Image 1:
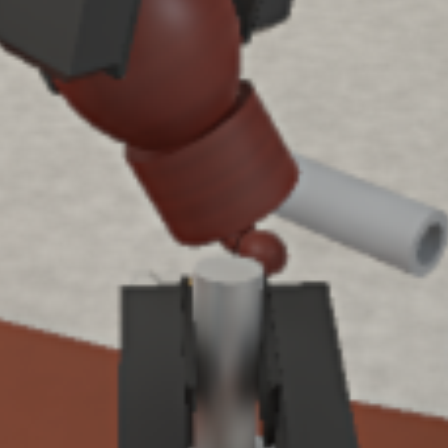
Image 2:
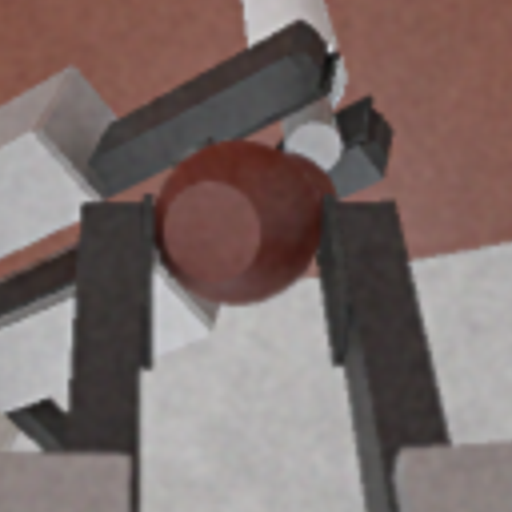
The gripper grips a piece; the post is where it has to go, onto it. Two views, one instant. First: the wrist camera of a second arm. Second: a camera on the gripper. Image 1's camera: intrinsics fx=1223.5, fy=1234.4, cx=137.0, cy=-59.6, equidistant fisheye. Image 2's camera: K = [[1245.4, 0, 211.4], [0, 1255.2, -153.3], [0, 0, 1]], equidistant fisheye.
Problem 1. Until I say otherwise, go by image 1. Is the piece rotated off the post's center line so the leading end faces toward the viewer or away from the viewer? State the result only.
away
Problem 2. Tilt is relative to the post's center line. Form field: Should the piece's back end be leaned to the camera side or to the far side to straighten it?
The back end should be leaned 5° to the far side.
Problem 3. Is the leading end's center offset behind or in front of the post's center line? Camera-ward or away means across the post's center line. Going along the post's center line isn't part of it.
in front
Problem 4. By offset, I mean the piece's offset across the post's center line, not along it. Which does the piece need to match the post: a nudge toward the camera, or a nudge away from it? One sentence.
It needs a nudge away from the camera.
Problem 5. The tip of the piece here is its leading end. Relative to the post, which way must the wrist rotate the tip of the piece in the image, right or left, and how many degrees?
Left, 29 degrees
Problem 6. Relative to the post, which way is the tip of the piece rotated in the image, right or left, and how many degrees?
Right, 29 degrees
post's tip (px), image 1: [228, 268]
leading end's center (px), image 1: [236, 204]
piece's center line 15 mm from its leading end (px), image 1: [171, 92]
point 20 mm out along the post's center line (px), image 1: [231, 106]
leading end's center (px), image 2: [283, 206]
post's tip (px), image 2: [313, 148]
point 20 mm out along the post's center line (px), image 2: [327, 211]
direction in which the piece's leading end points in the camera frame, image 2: [0.31, 0.18, 0.93]
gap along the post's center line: 0.0106 m
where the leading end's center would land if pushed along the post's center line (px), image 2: [278, 173]
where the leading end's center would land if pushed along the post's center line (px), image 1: [234, 291]
